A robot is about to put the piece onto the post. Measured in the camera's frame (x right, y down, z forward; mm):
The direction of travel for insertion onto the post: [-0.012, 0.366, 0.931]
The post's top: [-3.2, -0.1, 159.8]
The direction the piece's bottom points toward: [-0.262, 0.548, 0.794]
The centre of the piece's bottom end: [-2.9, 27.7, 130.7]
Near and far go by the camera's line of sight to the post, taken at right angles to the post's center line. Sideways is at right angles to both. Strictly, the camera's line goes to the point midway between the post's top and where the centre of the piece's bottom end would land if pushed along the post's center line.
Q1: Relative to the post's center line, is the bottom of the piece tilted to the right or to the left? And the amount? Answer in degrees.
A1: 15 degrees left
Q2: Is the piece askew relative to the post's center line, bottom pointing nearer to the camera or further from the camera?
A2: nearer
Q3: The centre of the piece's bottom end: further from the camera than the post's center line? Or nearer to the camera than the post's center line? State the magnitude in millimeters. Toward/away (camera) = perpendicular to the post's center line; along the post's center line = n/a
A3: 36.4 mm nearer
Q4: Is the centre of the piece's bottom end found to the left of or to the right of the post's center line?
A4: left
